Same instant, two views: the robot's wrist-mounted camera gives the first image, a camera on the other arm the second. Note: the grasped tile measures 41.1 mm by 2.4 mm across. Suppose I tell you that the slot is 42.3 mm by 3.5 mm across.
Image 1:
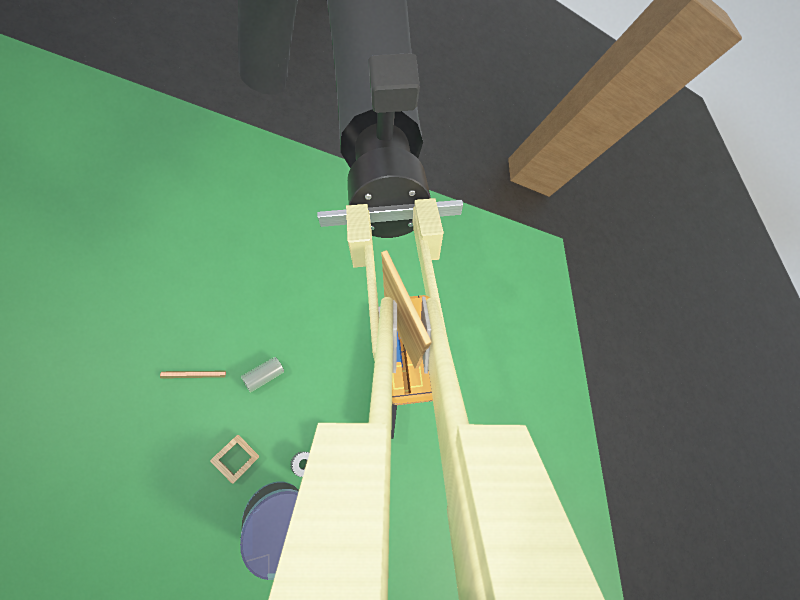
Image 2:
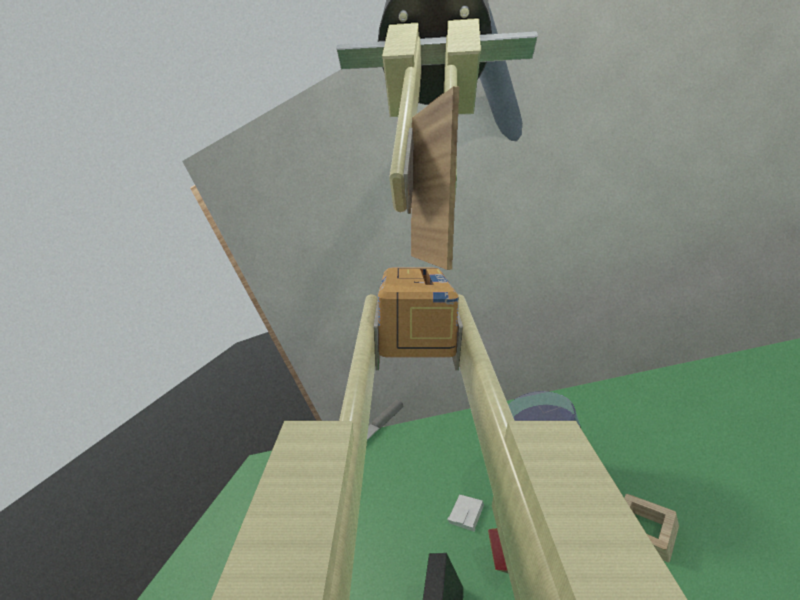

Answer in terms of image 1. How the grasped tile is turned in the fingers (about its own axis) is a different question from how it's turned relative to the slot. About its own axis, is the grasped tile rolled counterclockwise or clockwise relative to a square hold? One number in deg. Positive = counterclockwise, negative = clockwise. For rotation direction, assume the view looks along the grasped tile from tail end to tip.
25

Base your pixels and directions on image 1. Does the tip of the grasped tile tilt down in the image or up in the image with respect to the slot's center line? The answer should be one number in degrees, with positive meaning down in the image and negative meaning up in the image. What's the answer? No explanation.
1

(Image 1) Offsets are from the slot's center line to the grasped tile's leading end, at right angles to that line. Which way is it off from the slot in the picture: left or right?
Left

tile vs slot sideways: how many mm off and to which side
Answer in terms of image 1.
1 mm, left

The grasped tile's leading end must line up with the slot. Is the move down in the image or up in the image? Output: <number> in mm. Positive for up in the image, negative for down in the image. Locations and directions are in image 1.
-10

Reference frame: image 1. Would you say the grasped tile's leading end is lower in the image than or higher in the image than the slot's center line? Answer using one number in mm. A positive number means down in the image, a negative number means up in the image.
-10

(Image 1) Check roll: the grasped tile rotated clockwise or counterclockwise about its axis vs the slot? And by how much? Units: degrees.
counterclockwise, 18°

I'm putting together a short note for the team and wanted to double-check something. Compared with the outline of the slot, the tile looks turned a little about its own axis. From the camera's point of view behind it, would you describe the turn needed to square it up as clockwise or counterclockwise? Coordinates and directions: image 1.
Clockwise
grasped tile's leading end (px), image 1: (401, 334)
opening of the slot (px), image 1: (403, 355)
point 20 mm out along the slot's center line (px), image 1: (404, 348)
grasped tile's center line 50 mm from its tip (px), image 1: (404, 305)
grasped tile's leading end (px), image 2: (429, 262)
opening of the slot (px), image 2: (426, 275)
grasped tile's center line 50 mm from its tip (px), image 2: (431, 138)
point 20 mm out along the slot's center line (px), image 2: (427, 233)
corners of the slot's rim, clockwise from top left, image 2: (419, 268), (426, 268), (434, 284), (425, 284)
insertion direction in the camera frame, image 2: [0.00, 0.97, 0.25]
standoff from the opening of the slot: 8 mm
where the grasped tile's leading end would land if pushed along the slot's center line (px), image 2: (428, 279)
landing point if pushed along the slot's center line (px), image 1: (400, 337)
